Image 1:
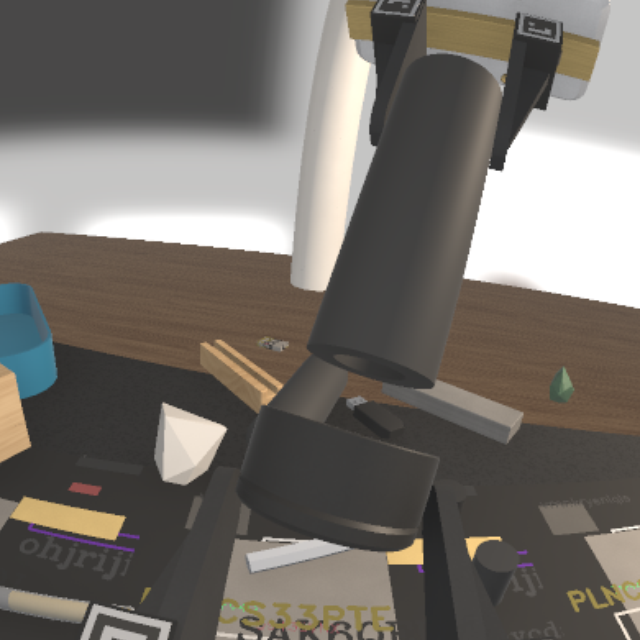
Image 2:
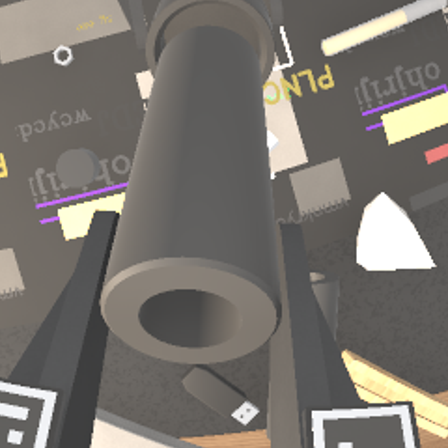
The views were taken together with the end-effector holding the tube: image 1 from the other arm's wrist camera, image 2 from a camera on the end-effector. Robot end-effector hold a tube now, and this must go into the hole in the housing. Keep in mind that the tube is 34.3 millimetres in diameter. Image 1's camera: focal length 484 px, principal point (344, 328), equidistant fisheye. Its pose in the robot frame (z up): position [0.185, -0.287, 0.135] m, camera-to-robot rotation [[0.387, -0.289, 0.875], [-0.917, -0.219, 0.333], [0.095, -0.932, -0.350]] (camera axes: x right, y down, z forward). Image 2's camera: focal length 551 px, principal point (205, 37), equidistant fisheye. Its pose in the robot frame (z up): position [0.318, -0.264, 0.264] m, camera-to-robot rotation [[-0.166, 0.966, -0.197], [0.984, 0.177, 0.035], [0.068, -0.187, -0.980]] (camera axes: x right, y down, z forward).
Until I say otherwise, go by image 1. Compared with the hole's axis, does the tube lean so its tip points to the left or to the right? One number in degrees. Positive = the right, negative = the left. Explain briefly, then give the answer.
Tip at (369, 367)
50 mm back along its center line: (419, 203)
If it were straight, that would be at (419, 199)
The difference has a component of 1.8 px to the right
At about 3.49 px/mm, that's 1.8 / 3.49 = 0.5 mm
Its back end leans asin(0.5 / 50) = 1° that way, so its tip points to the left
Answer: -1
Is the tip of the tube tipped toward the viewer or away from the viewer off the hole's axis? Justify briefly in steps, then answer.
If it were straight, the tube would be seen about 98° from end-on
It's seen about 100° from end-on
Its back end leans 100 - 98 = 2° away from the viewer, so its tip points toward the viewer
Answer: toward
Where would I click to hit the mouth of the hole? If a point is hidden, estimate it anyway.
(350, 431)
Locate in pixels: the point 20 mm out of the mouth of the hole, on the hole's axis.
(373, 357)
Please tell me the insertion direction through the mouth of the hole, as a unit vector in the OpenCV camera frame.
[-0.29, 0.94, -0.19]
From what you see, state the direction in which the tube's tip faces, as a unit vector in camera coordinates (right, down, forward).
[-0.30, 0.92, -0.23]
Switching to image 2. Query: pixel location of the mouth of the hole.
(210, 53)
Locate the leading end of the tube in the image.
(209, 73)
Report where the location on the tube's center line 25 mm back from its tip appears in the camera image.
(206, 113)
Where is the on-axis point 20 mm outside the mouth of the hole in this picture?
(208, 78)
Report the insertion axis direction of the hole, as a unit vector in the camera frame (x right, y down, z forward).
[0.04, -0.38, 0.92]
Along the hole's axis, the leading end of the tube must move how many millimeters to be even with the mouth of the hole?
17.0 mm
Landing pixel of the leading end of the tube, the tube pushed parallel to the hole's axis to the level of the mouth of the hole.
(210, 52)
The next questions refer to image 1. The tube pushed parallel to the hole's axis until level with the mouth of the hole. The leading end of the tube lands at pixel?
(350, 431)
